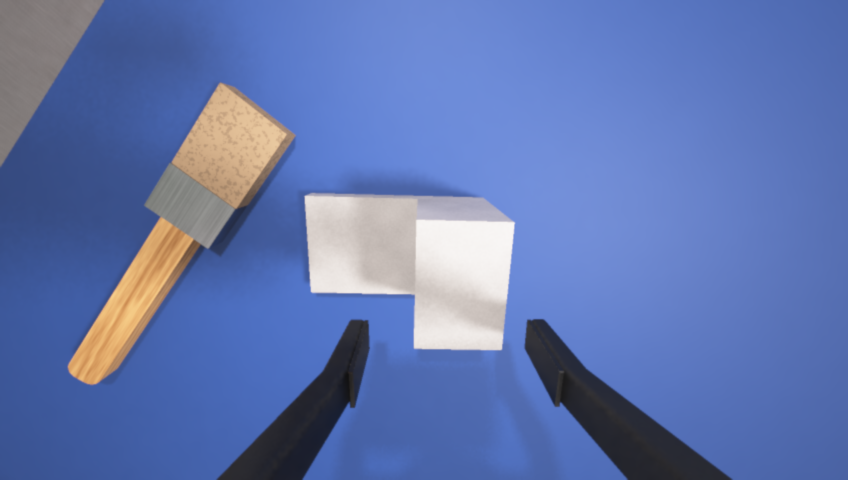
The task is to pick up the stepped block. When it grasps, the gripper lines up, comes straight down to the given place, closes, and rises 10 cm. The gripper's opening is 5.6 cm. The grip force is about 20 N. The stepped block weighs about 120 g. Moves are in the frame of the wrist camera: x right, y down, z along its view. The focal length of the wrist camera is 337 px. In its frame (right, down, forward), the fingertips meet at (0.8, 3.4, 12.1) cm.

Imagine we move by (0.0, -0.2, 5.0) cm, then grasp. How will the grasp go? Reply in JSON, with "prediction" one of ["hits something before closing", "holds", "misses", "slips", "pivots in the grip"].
{"prediction": "holds"}
